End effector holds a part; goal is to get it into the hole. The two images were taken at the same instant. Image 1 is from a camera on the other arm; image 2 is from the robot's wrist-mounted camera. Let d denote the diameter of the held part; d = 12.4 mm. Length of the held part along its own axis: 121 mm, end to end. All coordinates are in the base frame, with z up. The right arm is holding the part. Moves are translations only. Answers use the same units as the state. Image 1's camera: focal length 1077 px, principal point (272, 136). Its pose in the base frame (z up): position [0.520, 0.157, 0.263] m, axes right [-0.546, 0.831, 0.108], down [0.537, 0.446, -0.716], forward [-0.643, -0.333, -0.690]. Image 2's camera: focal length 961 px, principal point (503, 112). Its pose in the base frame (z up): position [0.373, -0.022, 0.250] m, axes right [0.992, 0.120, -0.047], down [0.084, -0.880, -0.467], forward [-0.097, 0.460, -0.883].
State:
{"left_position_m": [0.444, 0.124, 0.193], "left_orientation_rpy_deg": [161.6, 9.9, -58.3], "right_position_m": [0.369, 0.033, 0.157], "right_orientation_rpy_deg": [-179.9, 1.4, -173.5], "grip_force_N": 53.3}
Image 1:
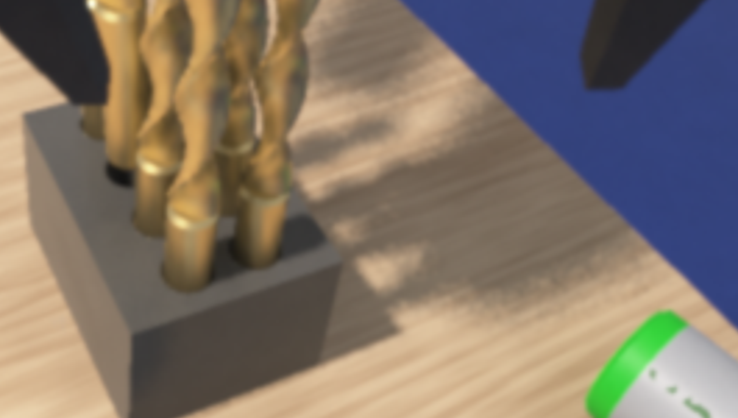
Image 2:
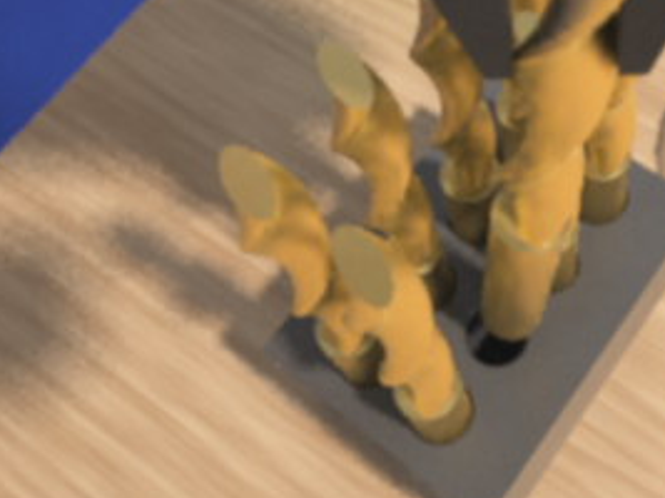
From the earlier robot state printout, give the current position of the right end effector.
[0.369, 0.033, 0.157]

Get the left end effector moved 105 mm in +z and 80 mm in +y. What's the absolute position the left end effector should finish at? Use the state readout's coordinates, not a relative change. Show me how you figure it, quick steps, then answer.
Now at [0.444, 0.124, 0.193]
Move by [0.000, 0.080, 0.105]
x: 0.444 + 0.000 = 0.444
y: 0.124 + 0.080 = 0.204
z: 0.193 + 0.105 = 0.298
=> [0.444, 0.204, 0.298]
